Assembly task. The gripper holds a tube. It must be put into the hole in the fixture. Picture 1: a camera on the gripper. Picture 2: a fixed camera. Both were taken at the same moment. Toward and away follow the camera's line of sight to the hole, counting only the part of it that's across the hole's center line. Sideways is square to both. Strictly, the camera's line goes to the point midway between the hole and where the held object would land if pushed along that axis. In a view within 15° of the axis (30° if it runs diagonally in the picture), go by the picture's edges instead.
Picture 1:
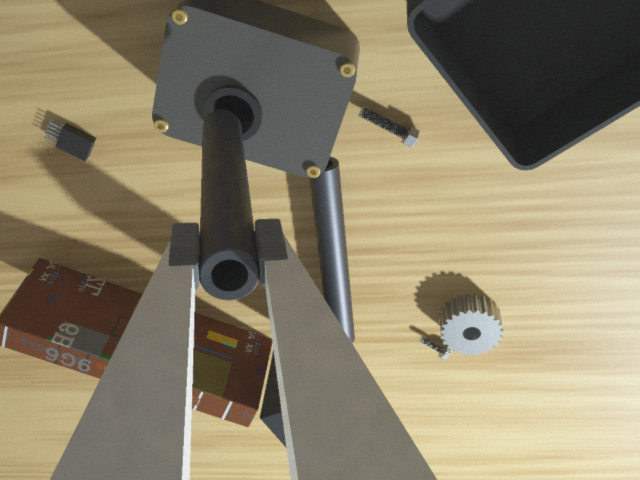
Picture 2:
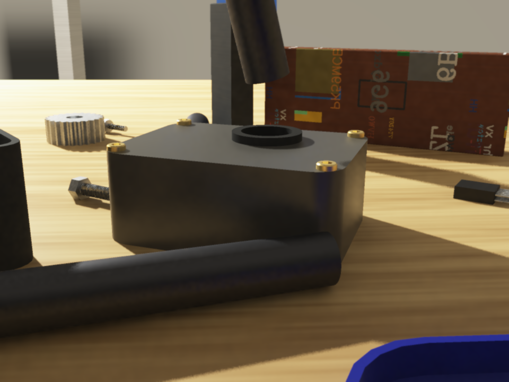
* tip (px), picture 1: (222, 128)
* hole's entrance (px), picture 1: (232, 115)
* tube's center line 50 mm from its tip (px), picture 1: (224, 170)
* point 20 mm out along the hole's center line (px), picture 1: (223, 135)
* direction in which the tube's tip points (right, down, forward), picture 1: [-0.14, -0.46, 0.88]
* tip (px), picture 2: (267, 76)
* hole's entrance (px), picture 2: (267, 130)
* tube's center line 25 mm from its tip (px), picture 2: (252, 9)
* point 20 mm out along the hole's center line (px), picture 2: (267, 79)
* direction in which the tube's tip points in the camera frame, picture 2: [0.23, 0.89, 0.40]
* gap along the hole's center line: 21 mm
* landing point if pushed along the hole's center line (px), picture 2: (266, 133)
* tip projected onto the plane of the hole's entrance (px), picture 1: (231, 107)
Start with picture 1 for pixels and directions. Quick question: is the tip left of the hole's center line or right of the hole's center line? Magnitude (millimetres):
left, 2 mm
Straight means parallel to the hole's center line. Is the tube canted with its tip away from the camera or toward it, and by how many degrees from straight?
Tip away from the camera, 13°
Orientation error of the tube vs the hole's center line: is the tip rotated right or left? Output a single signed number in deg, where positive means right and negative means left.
-8
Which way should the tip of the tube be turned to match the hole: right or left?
Right
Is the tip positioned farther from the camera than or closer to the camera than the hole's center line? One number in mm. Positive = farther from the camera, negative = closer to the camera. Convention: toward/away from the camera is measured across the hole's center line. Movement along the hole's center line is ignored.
-4
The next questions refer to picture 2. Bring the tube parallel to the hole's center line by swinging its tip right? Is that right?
no
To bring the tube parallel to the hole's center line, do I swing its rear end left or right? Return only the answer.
right
